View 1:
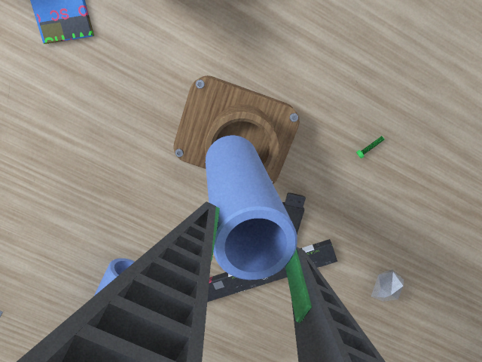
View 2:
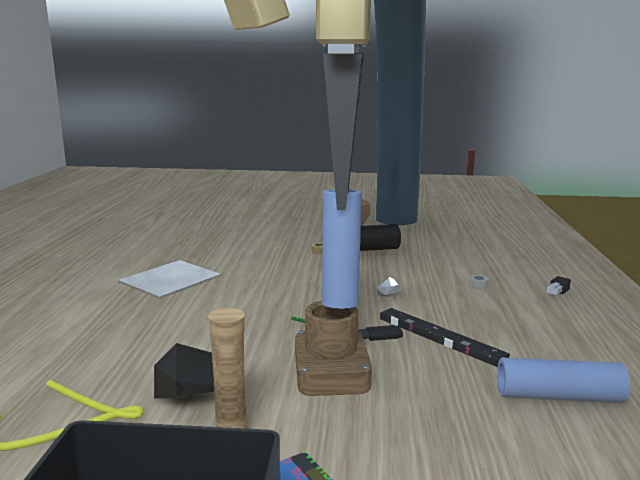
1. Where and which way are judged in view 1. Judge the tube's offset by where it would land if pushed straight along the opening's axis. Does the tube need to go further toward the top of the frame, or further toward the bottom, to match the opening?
Further toward the top

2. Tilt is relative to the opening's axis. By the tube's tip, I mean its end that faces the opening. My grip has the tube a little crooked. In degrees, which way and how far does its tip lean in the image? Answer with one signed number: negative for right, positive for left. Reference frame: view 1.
7°

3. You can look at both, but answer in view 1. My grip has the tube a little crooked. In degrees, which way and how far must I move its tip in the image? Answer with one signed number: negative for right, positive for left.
-7°

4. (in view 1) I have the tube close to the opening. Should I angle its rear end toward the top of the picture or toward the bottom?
Top

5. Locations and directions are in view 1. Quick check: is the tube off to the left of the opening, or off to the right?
It's off to the left.

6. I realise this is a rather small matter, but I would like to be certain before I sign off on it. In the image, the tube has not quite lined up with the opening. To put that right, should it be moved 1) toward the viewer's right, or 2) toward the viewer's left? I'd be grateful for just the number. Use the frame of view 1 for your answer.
1
